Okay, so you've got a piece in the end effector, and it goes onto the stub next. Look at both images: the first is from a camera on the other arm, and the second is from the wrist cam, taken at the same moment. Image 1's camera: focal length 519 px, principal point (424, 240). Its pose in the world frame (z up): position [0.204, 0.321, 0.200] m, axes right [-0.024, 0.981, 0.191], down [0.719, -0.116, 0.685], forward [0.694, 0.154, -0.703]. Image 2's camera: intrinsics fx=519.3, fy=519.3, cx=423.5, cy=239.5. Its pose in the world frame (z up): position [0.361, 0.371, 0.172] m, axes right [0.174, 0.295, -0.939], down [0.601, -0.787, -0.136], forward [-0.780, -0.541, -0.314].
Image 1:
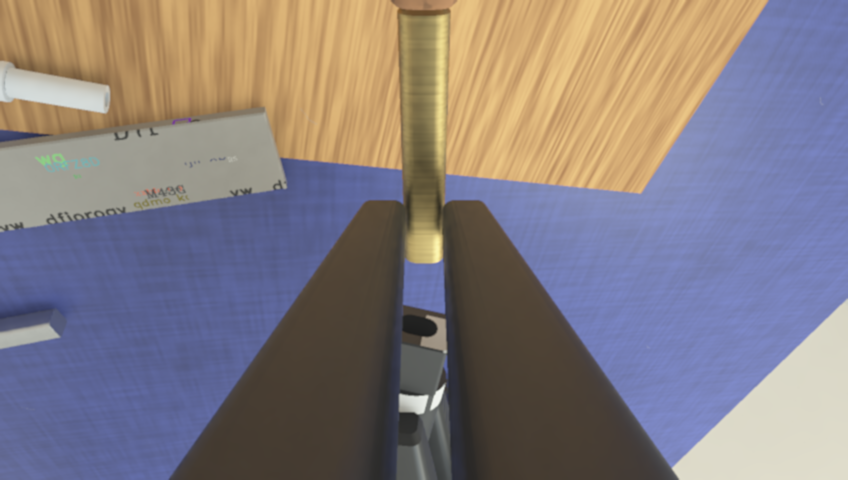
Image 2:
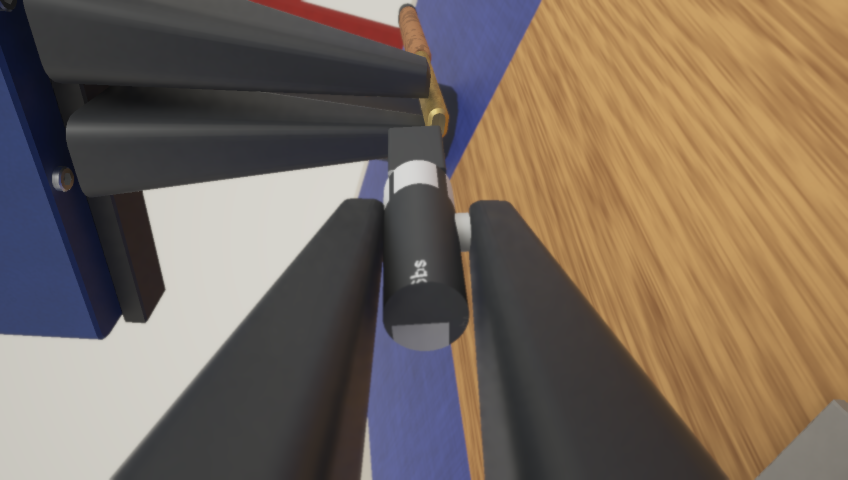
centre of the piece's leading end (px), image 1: (418, 325)
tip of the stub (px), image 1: (424, 258)
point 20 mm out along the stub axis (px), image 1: (424, 335)
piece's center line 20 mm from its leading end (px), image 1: (402, 394)
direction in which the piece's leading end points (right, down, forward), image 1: [0.16, -0.78, -0.60]
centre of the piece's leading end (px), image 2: (415, 153)
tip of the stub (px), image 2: (438, 125)
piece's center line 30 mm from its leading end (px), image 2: (423, 278)
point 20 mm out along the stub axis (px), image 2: (452, 173)
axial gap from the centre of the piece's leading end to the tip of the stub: 11.1 mm
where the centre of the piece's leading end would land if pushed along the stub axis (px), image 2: (411, 128)
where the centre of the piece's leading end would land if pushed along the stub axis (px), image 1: (417, 279)

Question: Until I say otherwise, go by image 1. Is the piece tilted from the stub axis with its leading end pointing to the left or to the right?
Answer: right

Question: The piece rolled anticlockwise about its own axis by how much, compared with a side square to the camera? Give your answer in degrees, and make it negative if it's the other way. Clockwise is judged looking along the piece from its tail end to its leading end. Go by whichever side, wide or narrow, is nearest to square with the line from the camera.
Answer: 0

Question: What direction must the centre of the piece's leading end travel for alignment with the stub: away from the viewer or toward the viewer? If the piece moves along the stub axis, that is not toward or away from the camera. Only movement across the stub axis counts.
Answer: away

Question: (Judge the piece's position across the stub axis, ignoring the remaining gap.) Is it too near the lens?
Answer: Yes

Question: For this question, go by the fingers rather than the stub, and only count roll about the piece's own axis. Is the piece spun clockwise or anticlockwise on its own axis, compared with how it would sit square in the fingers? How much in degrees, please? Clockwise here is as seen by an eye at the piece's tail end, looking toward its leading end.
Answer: anticlockwise, 2°

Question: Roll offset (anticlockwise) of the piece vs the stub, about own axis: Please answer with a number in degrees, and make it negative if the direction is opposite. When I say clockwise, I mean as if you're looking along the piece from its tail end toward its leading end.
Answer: +9

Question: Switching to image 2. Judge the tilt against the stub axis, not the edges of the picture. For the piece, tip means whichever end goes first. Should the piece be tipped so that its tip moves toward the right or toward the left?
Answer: Its tip should move toward the left.

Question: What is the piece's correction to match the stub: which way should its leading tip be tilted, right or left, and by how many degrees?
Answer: Left, 4 degrees
